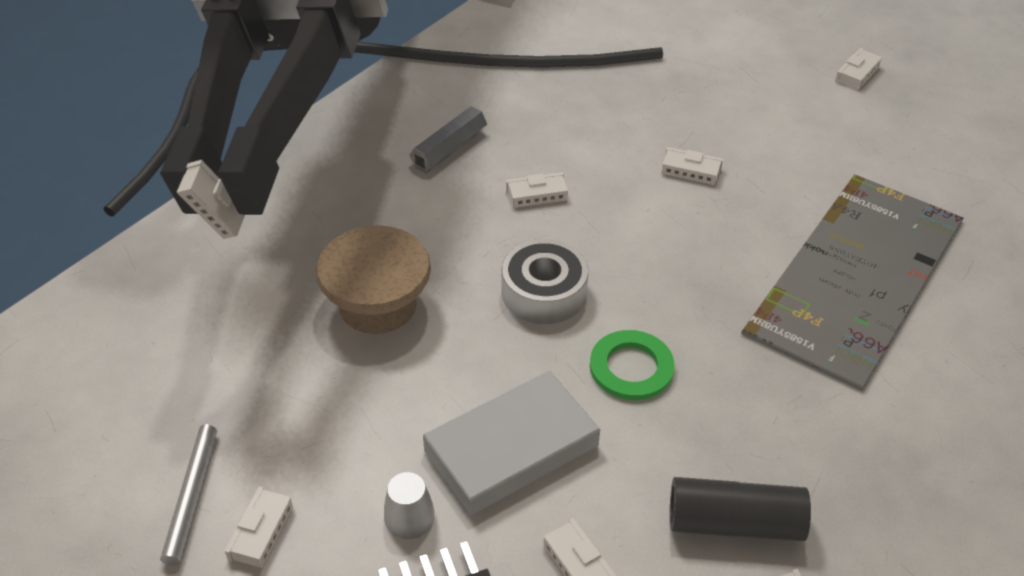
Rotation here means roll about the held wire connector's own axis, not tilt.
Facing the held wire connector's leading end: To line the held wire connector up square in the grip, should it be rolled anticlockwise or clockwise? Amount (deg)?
Clockwise, 18 deg

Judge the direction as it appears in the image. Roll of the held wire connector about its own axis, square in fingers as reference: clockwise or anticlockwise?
Anticlockwise

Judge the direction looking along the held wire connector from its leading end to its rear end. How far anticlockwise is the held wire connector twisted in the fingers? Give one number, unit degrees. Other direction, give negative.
18
